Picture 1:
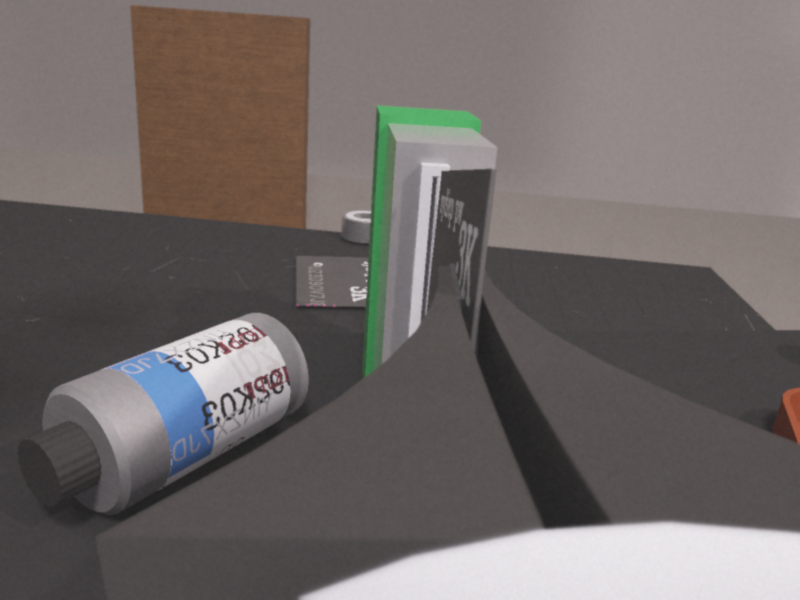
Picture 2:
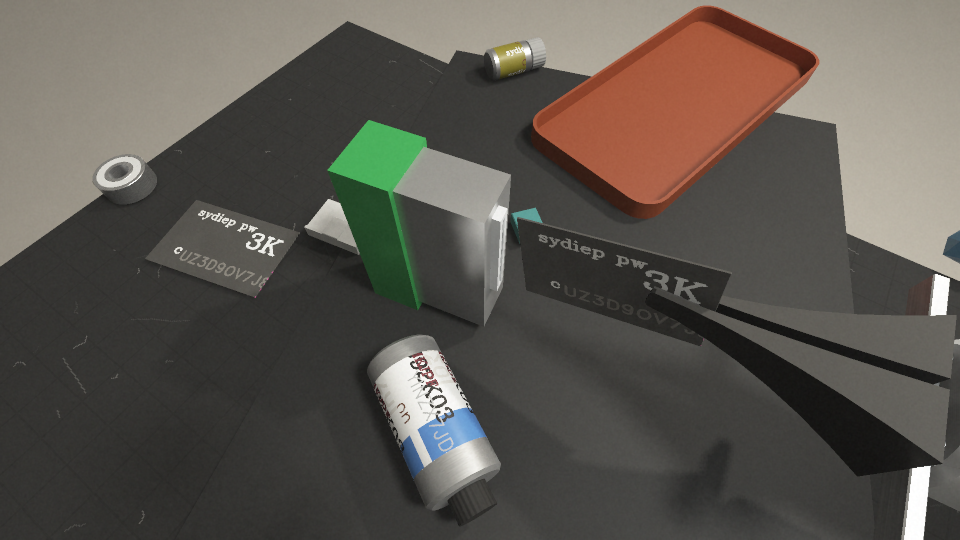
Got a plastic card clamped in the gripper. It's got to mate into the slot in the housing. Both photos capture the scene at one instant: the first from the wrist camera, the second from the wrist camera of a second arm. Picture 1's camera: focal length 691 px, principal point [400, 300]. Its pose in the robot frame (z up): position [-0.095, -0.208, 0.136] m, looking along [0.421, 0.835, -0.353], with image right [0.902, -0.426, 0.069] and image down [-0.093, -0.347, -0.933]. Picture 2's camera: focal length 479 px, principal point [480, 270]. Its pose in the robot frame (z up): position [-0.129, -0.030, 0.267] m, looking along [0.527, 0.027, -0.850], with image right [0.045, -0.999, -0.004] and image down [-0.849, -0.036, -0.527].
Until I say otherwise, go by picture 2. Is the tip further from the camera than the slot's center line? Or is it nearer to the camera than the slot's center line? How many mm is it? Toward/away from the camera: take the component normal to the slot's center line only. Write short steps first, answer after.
Picture 2: tip at [522, 256], slot at [501, 254]
Picture 1: tip at [432, 266], slot at [427, 267]
Let g be the gap along the axis, d the offset away from picture 2's camera, and s the offset downward in picture 2
s ≈ -2.1 mm
In picture 2 it looks 9.5 mm out along the axis: 0.98 g + 0.18 d = 9.5
In picture 1 it looks 0.2 mm out along the axis: 0.33 g + 0.93 d + 0.16 s = 0.2
Solving: g = 10.3 mm, d = -3.1 mm
So: Nearer, 3.1 mm
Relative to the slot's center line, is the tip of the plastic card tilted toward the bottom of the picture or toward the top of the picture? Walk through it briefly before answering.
Tip at [522, 256]
50 mm back along its center line: [626, 287]
If it were straight, that would be at [624, 293]
The difference has a component of 6.2 px toward the top of the picture
At about 2.25 px/mm, that's 6.2 / 2.25 = 2.8 mm
Its tail end leans asin(2.8 / 50) = 3° that way, so its tip points toward the bottom of the picture
So: Down
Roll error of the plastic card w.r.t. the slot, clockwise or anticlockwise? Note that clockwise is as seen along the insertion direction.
Clockwise
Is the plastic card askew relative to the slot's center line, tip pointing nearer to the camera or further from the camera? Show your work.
If it were straight, the plastic card would be seen about 82° from end-on
It's seen about 71° from end-on
Its tail end leans 82 - 71 = 11° nearer to the camera, so its tip points further from the camera
So: Further
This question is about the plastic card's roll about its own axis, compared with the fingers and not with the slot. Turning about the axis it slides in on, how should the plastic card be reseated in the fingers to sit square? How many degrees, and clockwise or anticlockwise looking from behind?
5 degrees anticlockwise
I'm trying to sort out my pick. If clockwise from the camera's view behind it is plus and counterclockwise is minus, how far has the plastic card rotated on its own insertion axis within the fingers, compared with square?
5°
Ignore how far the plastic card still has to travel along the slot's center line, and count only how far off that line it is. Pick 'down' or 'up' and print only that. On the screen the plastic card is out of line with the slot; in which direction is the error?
up
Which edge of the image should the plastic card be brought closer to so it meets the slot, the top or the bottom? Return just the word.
bottom
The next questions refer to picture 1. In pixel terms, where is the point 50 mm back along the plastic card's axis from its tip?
[451, 297]
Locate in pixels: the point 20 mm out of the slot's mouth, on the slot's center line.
[435, 290]
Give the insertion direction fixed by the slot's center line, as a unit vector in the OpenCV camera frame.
[-0.07, -0.36, 0.93]
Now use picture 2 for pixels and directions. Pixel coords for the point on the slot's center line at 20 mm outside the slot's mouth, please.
[540, 268]
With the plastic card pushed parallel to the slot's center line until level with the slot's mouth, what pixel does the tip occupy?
[502, 249]
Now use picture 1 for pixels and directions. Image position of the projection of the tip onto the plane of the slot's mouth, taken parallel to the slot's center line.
[428, 255]
